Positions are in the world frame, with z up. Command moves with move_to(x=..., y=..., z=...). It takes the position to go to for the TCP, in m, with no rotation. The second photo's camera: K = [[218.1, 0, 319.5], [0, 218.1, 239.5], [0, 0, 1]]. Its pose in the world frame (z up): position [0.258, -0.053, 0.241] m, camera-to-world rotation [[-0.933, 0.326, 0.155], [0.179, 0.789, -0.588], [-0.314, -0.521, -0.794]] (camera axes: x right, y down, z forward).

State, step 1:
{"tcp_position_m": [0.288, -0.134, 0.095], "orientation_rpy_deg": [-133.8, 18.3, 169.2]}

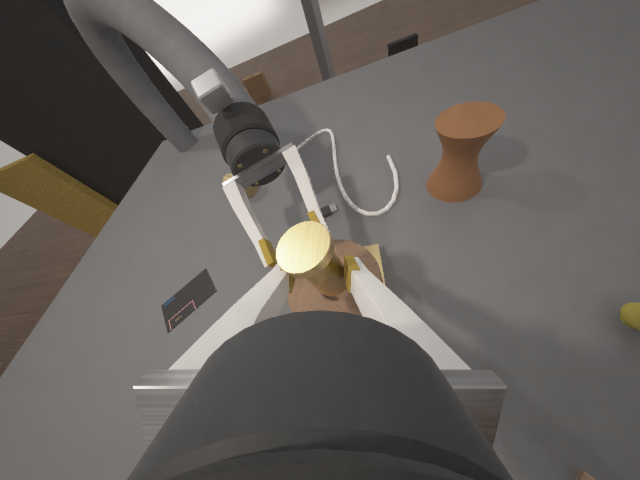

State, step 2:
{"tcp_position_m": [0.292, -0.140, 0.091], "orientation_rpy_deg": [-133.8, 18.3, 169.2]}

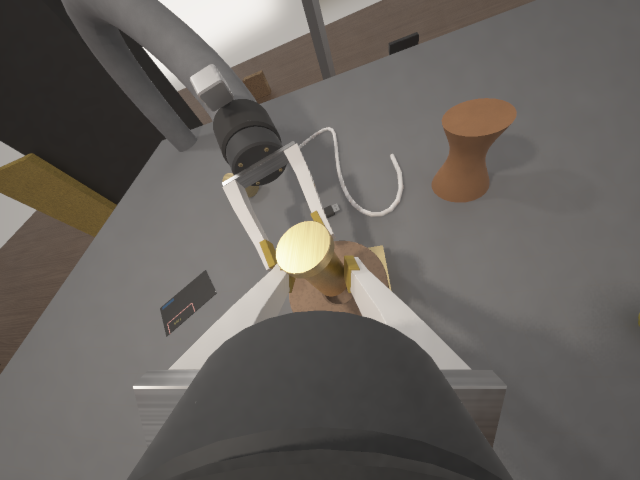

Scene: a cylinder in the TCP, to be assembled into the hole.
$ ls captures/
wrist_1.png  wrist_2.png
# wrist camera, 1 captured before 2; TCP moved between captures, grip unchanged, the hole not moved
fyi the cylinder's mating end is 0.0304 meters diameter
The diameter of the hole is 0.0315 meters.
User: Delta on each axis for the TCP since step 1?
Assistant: [0.004, -0.006, -0.004]
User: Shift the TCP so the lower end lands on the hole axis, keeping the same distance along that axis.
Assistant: move_to(x=0.292, y=-0.141, z=0.091)
